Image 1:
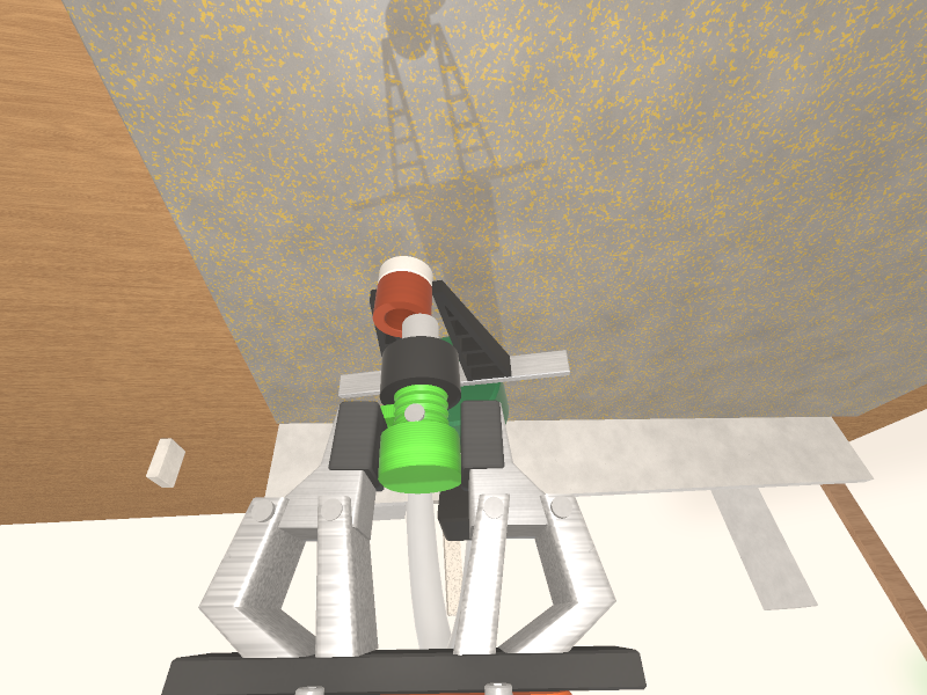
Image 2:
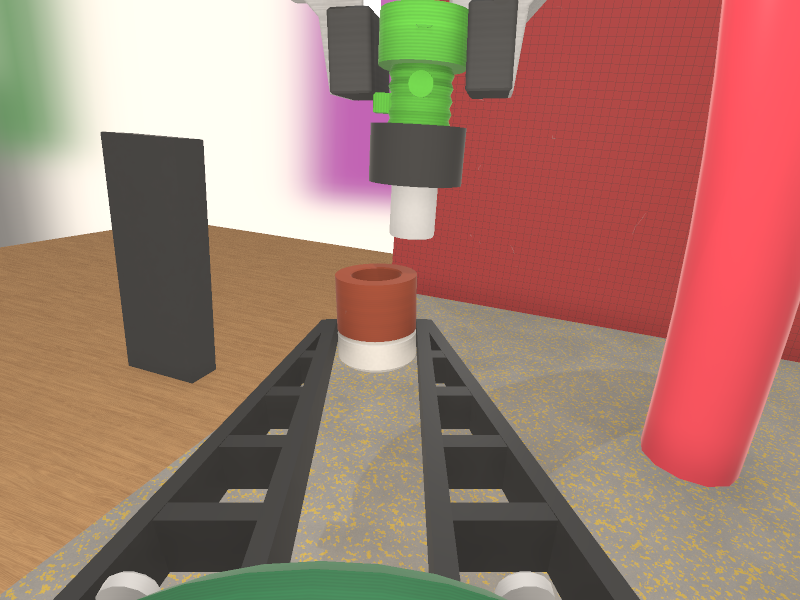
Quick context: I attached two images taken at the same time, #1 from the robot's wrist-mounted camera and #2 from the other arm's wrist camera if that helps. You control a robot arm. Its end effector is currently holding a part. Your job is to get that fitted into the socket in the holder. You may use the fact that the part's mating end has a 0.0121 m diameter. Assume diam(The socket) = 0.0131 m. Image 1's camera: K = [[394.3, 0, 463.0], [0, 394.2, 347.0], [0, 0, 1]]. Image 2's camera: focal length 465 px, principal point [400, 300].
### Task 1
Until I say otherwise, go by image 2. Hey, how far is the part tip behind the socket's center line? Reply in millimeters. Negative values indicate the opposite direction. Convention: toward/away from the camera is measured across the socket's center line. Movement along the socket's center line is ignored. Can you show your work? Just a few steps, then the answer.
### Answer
Image 2: tip at [411, 235], socket at [376, 273]
Image 1: tip at [420, 324], socket at [402, 320]
Let g be the gap along the axis, d the offset away from image 2's camera, and s the offset to the right in image 2
s ≈ 9.5 mm
In image 2 it looks 10.2 mm out along the axis: 0.96 g + 0.27 d - 0.01 s = 10.2
In image 1 it looks 0.7 mm out along the axis: 0.79 g - 0.57 d - 0.23 s = 0.7
Solving: g = 8.7 mm, d = 7.1 mm
Answer: 7.1
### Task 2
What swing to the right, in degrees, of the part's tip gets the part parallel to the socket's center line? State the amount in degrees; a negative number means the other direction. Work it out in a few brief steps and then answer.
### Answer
Tip at [411, 235]
50 mm back along its center line: [424, 25]
If it were straight, that would be at [413, 25]
The difference has a component of 11.7 px to the right
At about 4.23 px/mm, that's 11.7 / 4.23 = 2.8 mm
Its rear end leans asin(2.8 / 50) = 3° that way, so its tip points to the left
Answer: 3
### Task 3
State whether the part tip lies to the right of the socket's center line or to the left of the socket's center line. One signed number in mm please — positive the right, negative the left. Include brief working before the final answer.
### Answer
Tip at [411, 235], socket at [376, 273]
Gap along the axis ≈ 8.7 mm
Pushed straight in, it lands at [411, 266]
Its miss has a component of 35.2 px to the right
Scale that way ≈ 3.71 px/mm
Offset = 35.2 / 3.71 = 9.5 mm
Answer: 9.5
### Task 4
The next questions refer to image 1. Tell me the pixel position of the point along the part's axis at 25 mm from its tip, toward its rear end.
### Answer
[420, 389]
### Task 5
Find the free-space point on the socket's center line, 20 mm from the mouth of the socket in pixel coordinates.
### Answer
[397, 366]
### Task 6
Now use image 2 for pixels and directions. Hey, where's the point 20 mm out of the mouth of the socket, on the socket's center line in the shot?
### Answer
[374, 196]
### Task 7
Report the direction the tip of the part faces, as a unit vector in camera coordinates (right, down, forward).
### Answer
[-0.06, 0.94, 0.32]
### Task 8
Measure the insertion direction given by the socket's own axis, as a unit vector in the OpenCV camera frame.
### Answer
[0.00, 0.95, 0.32]
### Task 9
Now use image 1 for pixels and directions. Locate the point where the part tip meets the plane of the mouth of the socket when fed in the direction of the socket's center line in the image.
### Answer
[421, 304]
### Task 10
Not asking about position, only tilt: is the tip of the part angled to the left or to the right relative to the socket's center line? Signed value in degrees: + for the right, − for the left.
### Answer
-3
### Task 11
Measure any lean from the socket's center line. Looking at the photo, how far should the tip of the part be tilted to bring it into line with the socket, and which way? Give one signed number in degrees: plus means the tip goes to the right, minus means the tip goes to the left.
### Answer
3°
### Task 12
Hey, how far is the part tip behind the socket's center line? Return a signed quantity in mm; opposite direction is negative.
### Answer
-9.9
